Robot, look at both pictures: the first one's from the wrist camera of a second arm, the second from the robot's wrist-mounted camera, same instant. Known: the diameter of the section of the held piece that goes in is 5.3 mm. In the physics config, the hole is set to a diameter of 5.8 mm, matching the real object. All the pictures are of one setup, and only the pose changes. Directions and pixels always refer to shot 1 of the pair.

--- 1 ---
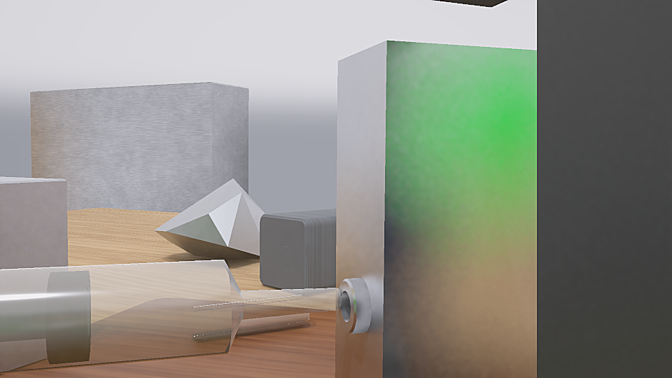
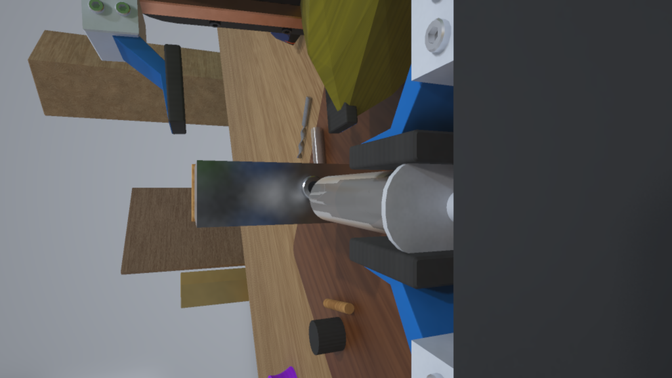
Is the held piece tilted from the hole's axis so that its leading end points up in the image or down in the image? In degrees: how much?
0.0 degrees
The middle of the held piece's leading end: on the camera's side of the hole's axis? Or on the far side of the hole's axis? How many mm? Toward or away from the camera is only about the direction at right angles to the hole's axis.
Far side, 4.0 mm
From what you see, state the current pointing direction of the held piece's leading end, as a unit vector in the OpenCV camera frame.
[0.95, -0.01, 0.31]

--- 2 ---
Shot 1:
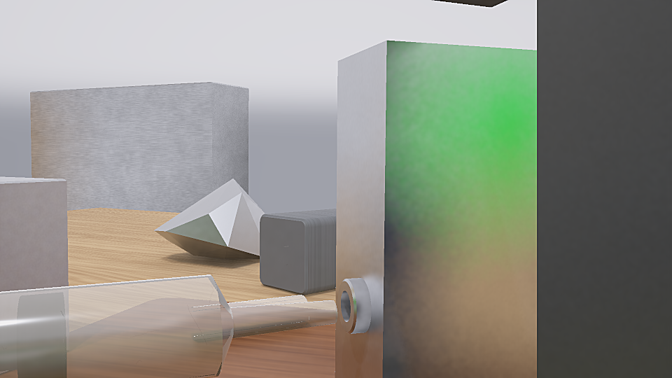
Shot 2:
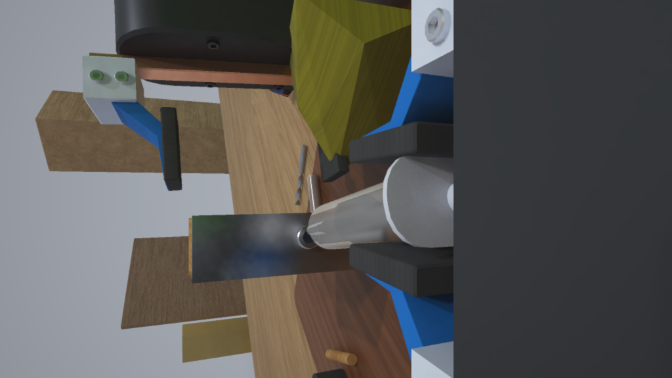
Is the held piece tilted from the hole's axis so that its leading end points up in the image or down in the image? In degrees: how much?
Up, 2.0 degrees
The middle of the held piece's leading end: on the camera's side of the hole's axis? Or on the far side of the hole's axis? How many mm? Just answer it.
Camera's side, 2.8 mm
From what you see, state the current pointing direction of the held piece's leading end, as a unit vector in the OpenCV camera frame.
[0.93, -0.04, 0.35]
